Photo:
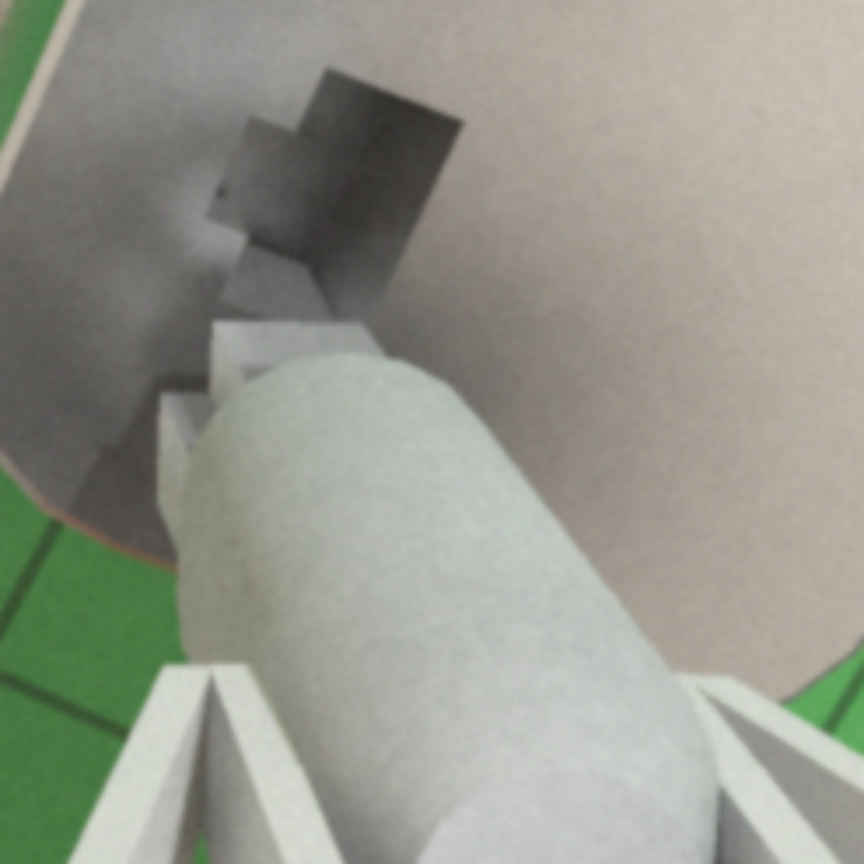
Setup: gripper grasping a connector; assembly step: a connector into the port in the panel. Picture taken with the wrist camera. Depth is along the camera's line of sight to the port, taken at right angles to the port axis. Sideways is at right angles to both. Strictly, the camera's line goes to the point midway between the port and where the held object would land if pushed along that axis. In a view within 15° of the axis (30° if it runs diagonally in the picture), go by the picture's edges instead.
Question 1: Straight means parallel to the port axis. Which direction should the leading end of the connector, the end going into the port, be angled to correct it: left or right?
right
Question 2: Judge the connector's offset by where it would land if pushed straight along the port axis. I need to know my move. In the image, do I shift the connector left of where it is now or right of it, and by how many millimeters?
Right of it, 6.8 mm
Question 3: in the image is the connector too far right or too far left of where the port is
too far left
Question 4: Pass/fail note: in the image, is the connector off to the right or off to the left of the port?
Off to the left
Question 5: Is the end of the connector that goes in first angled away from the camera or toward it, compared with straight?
away
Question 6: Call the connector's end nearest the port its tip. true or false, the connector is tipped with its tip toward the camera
false
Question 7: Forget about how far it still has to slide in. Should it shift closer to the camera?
Yes
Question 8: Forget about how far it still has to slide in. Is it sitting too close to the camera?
No
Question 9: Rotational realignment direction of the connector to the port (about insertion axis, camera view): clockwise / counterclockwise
clockwise
